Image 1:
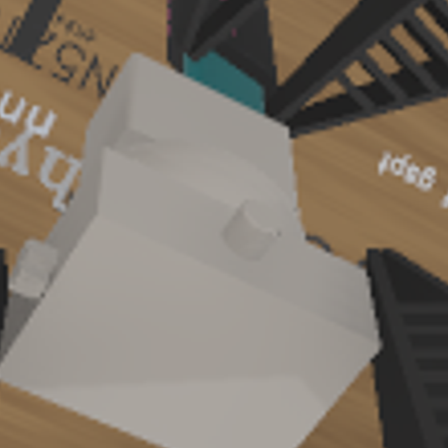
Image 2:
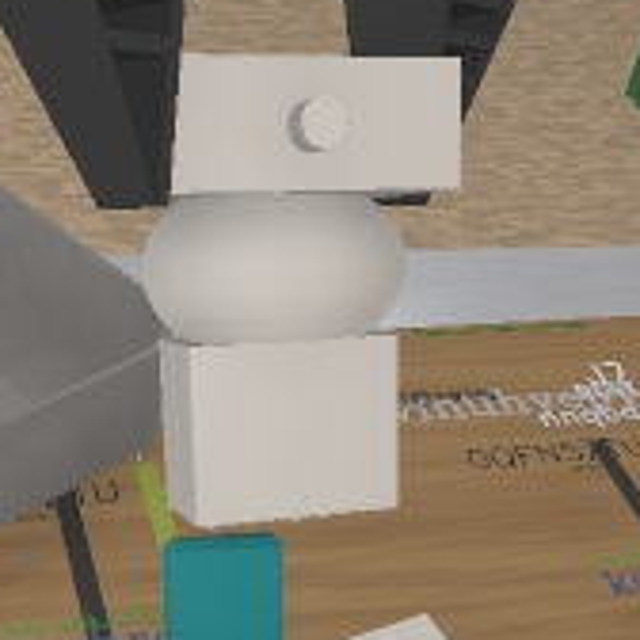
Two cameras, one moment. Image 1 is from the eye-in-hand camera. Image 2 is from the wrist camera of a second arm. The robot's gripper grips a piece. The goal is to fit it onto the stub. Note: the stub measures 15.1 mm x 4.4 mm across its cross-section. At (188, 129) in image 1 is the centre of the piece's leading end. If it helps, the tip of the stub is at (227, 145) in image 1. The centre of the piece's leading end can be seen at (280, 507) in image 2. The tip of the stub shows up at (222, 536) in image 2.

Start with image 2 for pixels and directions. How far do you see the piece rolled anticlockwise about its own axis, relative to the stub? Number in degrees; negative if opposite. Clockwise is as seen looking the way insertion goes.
9
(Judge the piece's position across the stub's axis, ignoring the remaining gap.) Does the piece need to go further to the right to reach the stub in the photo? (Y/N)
N
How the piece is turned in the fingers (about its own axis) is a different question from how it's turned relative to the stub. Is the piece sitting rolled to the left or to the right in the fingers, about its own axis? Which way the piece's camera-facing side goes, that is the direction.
left
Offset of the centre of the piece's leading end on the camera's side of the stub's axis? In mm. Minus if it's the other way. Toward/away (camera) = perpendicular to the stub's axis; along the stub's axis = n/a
-1.2
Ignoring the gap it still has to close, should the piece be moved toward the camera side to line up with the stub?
Yes
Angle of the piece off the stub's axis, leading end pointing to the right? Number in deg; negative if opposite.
1
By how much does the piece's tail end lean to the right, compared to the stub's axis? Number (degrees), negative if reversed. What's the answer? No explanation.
-1
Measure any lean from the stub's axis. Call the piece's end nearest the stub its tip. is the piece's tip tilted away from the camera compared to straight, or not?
no
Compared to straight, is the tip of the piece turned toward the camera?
Yes
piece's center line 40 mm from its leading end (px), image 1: (186, 307)
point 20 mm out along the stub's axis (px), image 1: (231, 220)
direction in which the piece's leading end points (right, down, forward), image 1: [0.00, -0.54, 0.84]
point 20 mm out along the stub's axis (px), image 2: (219, 372)
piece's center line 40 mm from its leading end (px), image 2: (271, 162)
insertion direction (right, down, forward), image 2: [0.01, 0.96, 0.29]
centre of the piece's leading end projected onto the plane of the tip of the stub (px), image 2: (280, 533)
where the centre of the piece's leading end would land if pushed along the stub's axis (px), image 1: (188, 118)
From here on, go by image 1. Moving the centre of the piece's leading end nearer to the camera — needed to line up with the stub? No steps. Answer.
no
